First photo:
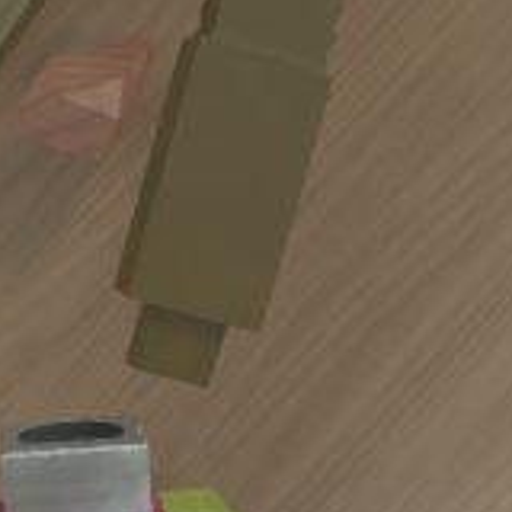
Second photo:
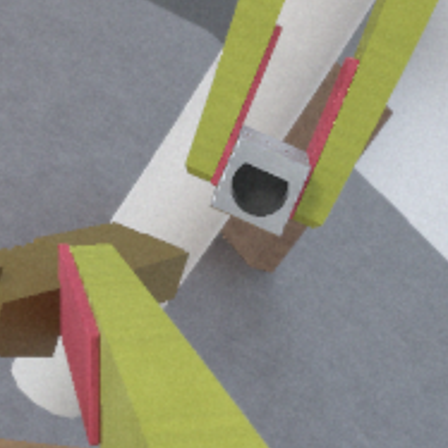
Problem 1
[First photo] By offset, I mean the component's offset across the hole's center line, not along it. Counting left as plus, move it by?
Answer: 12.2 mm

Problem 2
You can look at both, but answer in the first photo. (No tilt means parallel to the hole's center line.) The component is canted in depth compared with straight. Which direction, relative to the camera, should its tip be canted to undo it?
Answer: Away from the camera

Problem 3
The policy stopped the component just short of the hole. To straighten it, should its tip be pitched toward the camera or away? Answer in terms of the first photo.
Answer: Its tip should be pitched away from the camera.

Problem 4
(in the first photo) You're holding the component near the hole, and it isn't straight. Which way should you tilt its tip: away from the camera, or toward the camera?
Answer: away

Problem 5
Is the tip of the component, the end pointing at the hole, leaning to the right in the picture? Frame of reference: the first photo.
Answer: No

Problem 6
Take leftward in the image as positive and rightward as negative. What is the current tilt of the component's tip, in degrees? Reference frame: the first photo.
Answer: 19°

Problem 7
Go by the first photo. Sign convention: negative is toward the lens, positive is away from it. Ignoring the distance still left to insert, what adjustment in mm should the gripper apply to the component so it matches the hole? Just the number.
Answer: -22.7

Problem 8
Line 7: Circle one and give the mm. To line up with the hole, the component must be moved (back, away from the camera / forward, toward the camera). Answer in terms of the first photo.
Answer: Forward, toward the camera, 22.7 mm
